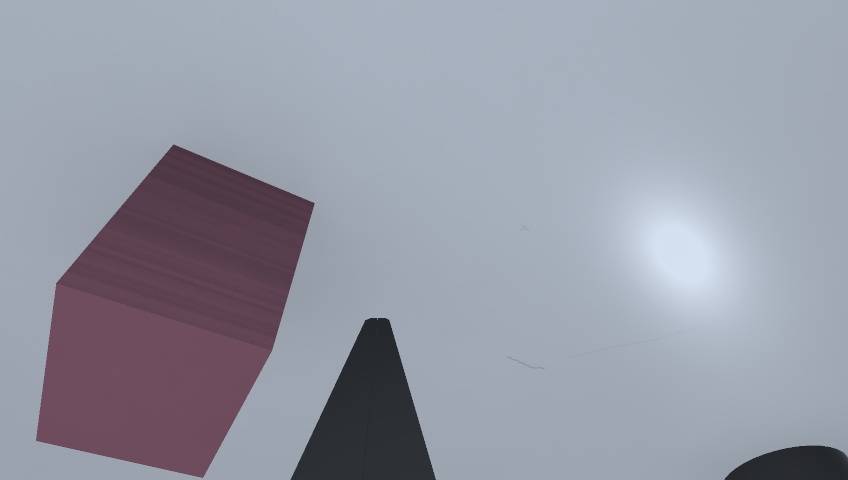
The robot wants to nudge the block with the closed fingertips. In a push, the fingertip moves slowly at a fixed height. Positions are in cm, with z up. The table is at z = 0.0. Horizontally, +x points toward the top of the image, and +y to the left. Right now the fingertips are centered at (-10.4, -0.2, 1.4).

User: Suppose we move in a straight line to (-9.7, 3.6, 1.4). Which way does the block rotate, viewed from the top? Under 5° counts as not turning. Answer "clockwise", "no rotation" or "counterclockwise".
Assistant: clockwise

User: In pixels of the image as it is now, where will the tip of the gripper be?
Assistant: (221, 312)

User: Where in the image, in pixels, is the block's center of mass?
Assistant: (188, 310)

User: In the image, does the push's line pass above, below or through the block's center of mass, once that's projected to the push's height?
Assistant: Below it
